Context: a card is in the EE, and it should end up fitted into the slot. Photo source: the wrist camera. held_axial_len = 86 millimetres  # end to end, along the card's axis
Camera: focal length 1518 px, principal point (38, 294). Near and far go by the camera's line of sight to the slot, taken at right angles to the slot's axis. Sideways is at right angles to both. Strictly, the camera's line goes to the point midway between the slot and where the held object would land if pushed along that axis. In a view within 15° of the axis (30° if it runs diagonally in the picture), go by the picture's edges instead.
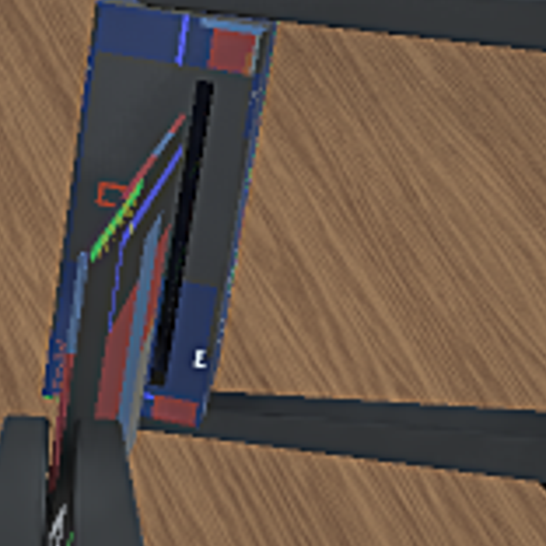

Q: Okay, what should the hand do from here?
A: It's lined up and straight, so push it straight in.
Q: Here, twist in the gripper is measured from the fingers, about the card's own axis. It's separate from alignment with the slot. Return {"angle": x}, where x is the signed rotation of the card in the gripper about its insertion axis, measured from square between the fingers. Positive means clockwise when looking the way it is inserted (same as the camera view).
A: {"angle": 5}
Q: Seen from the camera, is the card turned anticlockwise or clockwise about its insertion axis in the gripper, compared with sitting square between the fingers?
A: Clockwise
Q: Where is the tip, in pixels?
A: (158, 281)
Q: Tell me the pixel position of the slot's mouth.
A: (180, 238)
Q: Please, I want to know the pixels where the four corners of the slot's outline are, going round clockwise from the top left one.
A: (197, 79), (214, 82), (164, 387), (148, 384)
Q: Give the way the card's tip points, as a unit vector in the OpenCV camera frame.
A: [0.21, -0.27, 0.94]
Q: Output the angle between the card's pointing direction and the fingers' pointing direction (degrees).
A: 11
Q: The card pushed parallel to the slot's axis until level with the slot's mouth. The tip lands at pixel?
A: (180, 237)
